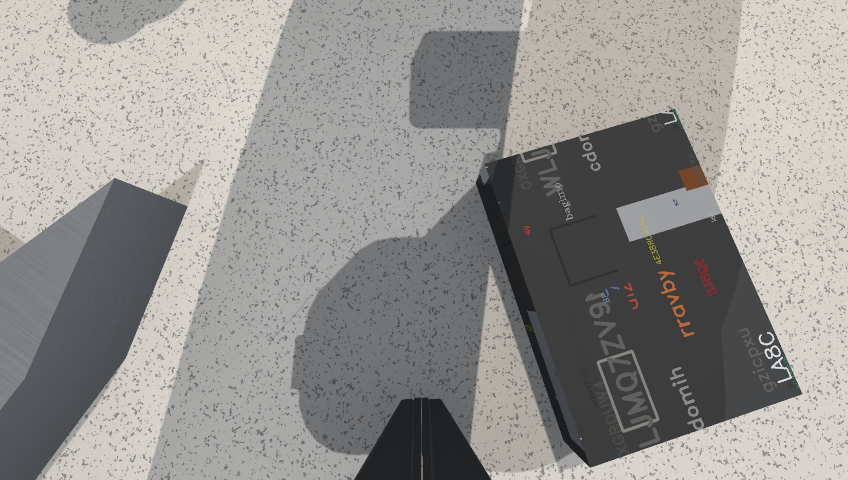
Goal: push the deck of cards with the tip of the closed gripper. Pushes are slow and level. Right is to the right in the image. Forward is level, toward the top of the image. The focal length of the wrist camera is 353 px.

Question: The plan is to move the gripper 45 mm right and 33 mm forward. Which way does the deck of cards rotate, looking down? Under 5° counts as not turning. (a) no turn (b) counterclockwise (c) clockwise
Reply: a
